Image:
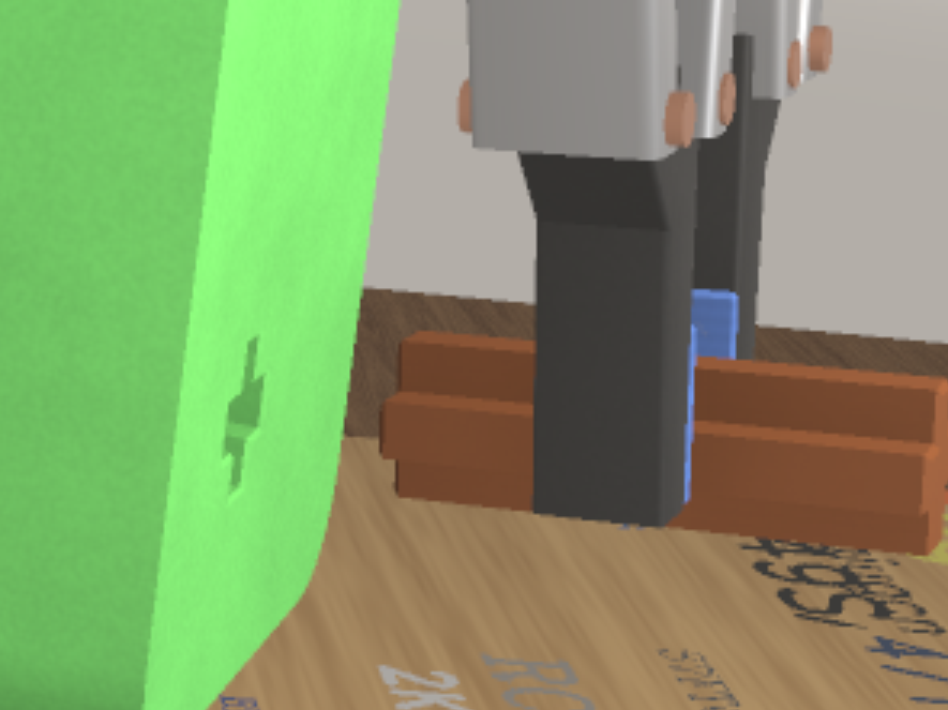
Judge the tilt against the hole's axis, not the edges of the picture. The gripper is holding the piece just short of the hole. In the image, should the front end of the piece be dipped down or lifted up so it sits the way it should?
up
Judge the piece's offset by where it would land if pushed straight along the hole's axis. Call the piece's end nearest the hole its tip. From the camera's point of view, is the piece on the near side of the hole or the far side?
The far side.
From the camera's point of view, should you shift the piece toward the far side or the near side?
The near side
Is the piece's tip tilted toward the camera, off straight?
No.
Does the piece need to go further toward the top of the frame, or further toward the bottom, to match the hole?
Further toward the bottom
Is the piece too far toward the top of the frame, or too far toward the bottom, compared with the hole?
Too far toward the top
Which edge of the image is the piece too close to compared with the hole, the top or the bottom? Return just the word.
top
